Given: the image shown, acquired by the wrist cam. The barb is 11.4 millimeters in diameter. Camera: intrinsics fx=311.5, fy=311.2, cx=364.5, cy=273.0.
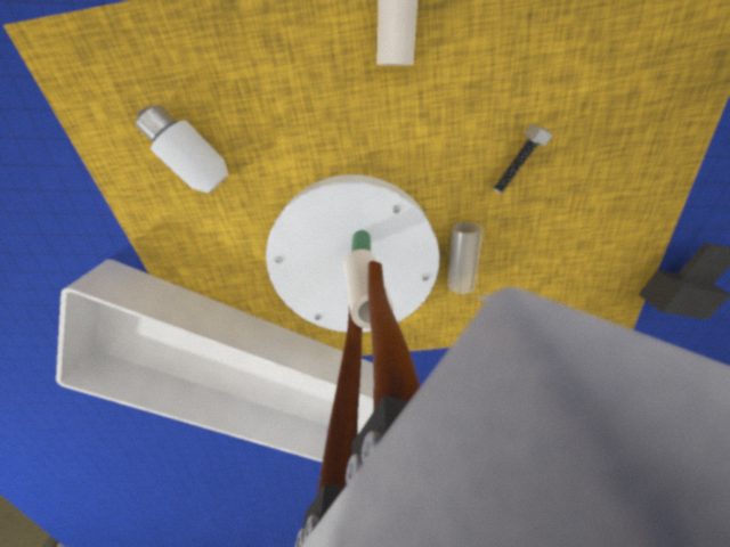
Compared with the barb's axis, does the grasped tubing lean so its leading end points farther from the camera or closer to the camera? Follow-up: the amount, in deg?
3° farther
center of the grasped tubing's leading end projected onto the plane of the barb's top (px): (360,253)
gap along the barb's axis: 12 mm
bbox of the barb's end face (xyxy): [353, 246, 369, 260]
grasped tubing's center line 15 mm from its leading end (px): (364,278)
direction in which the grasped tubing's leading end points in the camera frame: [-0.13, -0.47, 0.87]
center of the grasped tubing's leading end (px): (360,264)
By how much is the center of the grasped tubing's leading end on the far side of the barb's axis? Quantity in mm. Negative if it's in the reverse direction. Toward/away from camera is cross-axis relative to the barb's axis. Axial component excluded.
0
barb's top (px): (361,253)
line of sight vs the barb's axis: 28°
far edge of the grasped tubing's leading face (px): (360,278)
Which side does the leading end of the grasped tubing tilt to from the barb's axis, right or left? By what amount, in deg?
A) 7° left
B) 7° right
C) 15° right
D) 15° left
A
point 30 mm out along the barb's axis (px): (360,283)
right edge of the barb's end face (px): (369,254)
